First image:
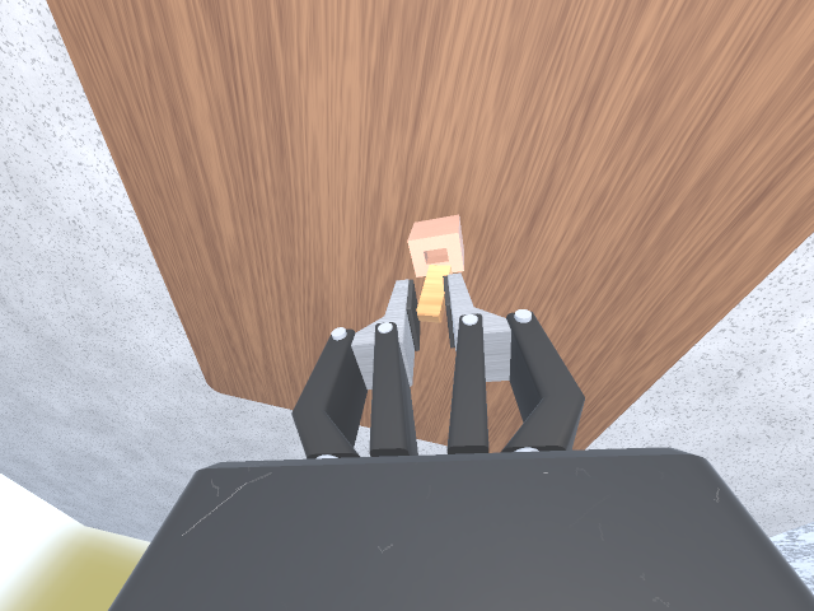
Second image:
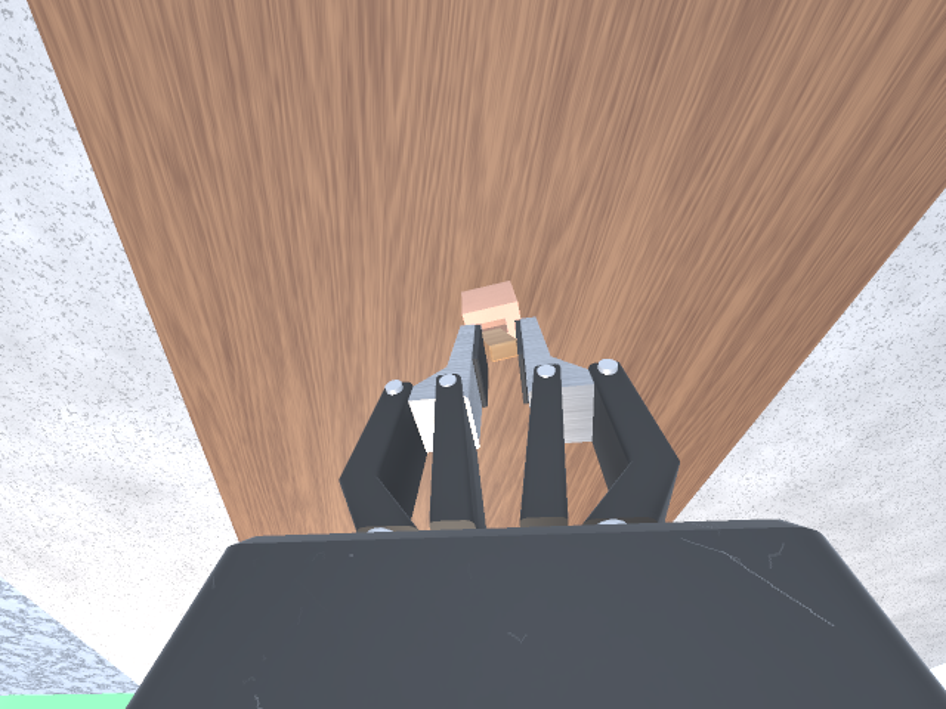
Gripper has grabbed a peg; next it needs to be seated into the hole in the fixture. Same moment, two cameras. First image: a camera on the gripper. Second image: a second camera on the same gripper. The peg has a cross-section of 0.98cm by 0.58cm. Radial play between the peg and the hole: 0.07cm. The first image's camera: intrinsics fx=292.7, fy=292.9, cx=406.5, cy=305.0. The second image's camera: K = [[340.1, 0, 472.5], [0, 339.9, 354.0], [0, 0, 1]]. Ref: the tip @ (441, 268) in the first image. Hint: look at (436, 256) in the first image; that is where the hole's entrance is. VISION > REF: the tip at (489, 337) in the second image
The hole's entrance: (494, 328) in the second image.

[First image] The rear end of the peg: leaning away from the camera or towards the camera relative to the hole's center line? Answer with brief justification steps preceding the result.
Tip at (441, 268)
20 mm back along its center line: (432, 304)
If it were straight, that would be at (438, 292)
The difference has a component of 13.8 px away from the camera
At about 2.01 px/mm, that's 13.8 / 2.01 = 6.9 mm
Its rear end leans asin(6.9 / 20) = 20° that way, so its tip points towards the camera
Answer: Away
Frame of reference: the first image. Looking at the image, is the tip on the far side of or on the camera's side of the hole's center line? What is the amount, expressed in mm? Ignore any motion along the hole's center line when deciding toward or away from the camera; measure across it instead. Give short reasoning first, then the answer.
The first image: tip at (441, 268), hole at (436, 256)
The second image: tip at (489, 337), hole at (494, 328)
Let g be the gap along the axis, d the offset away from the first image's camera, and s the offset to the right in the first image
s ≈ 3.1 mm
In the first image it looks 5.1 mm out along the axis: 0.45 g + 0.89 d - 0.02 s = 5.1
In the second image it looks 3.3 mm out along the axis: 0.49 g - 0.84 d - 0.23 s = 3.3
Solving: g = 9.7 mm, d = 0.9 mm
Answer: Far side, 0.9 mm
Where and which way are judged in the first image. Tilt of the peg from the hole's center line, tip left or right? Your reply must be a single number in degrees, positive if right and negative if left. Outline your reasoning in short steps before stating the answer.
Tip at (441, 268)
20 mm back along its center line: (432, 304)
If it were straight, that would be at (438, 292)
The difference has a component of 4.2 px left
At about 2.45 px/mm, that's 4.2 / 2.45 = 1.7 mm
Its rear end leans asin(1.7 / 20) = 5° that way, so its tip points right
Answer: 5
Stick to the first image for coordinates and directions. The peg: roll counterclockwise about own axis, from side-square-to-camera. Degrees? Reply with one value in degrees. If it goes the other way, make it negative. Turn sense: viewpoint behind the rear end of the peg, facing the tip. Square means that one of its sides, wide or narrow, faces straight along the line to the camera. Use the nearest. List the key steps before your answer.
Across its tip, its midline runs from (431, 268) to (450, 268)
Square to the camera, that would run from (431, 266) to (450, 270)
So it's rolled about 18° counterclockwise
Answer: 18
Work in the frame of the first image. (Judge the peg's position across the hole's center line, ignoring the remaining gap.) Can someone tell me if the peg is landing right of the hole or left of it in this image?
It's landing right of it.
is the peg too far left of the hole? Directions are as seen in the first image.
no
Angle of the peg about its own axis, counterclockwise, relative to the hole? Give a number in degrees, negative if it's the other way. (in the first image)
-4
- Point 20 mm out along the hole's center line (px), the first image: (432, 277)
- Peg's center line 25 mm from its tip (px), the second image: (503, 349)
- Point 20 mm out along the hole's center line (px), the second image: (498, 352)
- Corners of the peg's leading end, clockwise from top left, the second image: (477, 334), (498, 329), (500, 340), (480, 344)
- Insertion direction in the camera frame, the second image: [-0.04, -0.54, 0.84]
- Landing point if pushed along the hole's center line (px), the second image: (487, 326)
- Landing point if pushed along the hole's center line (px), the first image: (442, 258)
